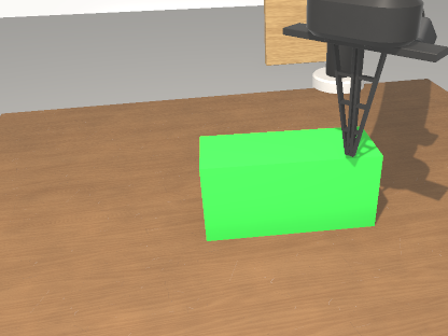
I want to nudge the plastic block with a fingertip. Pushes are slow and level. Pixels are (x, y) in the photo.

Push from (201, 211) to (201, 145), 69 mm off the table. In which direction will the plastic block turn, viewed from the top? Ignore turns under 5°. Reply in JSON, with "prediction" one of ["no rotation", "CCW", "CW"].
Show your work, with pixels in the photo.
In the photo, it goes mostly up.
The center of mass is at (287, 181). Projected to the push's height, it's at (287, 154).
The push's line passes left of the center of mass.
Pushing up, left of the center of mass, turns it clockwise.
Answer: {"prediction": "CW"}
